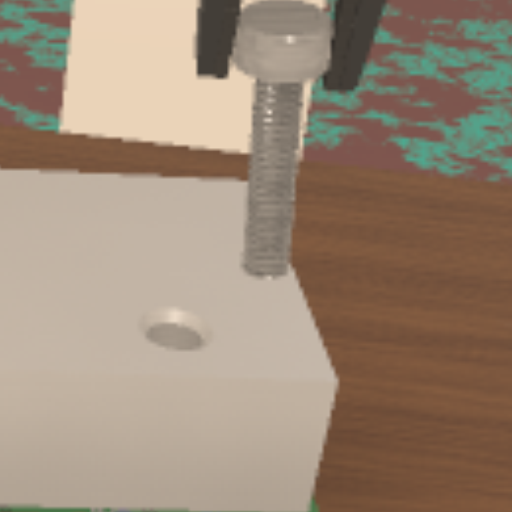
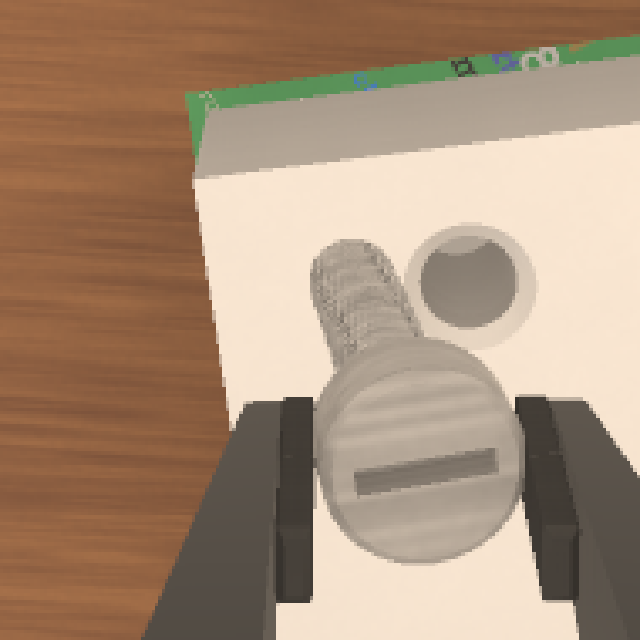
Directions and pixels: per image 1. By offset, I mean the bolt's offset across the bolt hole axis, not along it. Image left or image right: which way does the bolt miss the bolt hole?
Image right
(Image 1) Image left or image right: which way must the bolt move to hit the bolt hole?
Image left
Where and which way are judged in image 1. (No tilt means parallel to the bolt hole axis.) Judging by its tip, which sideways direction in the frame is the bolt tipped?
Right
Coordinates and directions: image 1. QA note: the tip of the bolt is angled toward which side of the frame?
Right
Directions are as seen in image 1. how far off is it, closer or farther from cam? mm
closer, 3.7 mm
